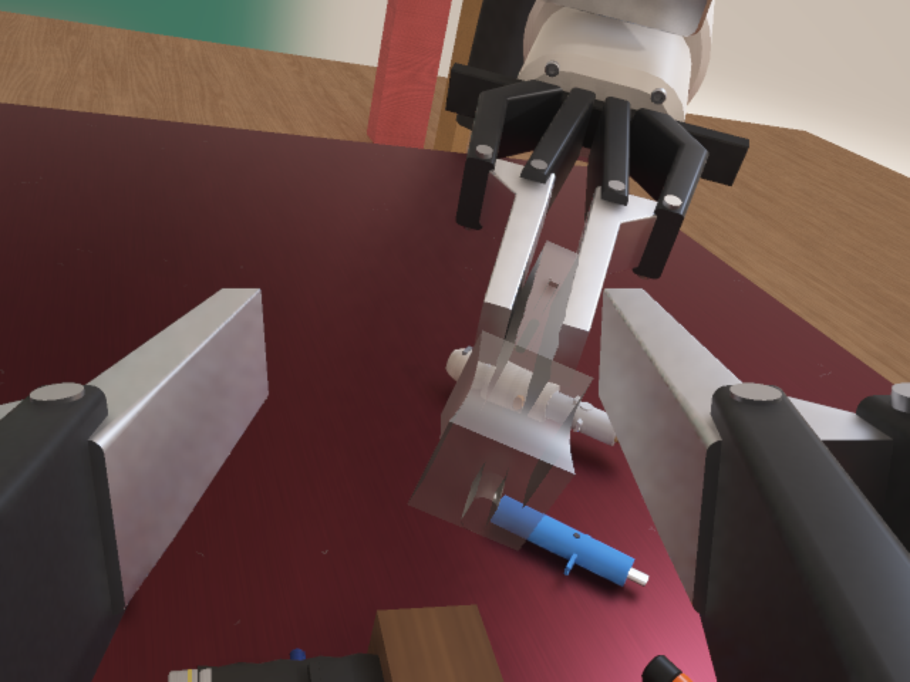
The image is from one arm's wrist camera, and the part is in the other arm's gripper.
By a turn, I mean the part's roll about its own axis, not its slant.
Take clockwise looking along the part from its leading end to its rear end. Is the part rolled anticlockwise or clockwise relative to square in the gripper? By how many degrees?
10 deg clockwise
